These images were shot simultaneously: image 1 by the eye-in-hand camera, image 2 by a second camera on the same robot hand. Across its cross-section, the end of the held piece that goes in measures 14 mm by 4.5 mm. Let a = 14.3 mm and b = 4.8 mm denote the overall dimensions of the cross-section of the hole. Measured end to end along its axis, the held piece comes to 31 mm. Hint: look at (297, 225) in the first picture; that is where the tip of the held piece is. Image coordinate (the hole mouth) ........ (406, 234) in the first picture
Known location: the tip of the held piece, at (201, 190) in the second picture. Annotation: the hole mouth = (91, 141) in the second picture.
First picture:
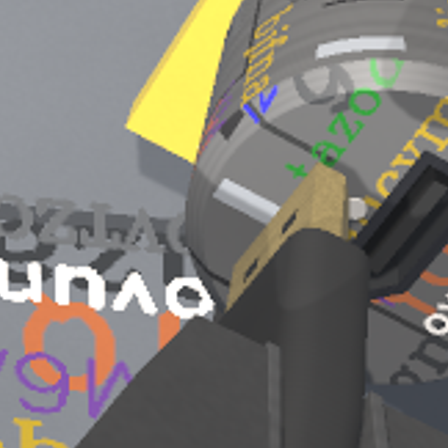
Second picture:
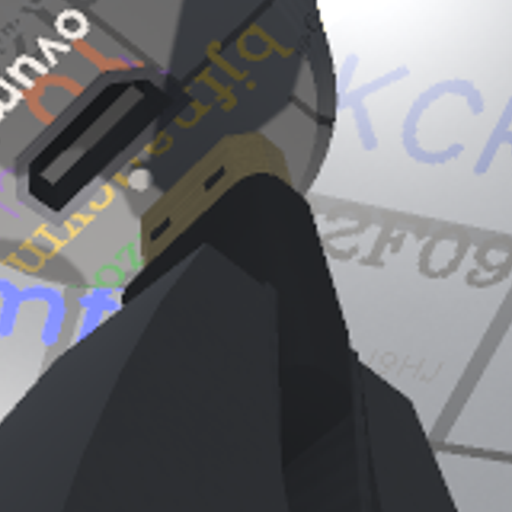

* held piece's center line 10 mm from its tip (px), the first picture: (287, 307)
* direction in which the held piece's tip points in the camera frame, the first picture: [0.10, -0.50, 0.86]
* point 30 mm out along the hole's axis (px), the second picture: (101, 399)
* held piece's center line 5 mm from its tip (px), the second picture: (208, 224)
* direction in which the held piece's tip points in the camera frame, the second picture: [-0.13, -0.64, 0.76]
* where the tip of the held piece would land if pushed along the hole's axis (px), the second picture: (200, 177)
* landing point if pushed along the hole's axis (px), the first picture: (298, 212)
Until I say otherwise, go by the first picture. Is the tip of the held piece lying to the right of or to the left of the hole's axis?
left
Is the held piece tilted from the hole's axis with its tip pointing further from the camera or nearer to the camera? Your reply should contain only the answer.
nearer
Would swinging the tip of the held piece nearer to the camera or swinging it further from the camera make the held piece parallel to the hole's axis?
further
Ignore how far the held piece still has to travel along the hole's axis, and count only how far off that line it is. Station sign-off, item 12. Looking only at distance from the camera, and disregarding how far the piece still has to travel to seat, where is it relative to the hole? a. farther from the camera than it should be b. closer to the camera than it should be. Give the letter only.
b
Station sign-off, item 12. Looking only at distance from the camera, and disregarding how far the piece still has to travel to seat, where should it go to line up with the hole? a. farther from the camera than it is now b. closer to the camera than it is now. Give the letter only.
a
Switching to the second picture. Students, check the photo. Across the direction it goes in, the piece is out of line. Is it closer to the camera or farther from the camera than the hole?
Farther
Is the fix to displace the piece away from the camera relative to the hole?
No
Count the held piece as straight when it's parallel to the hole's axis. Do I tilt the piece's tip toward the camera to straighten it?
Yes.
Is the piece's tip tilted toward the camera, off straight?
No.
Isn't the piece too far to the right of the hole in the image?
Yes
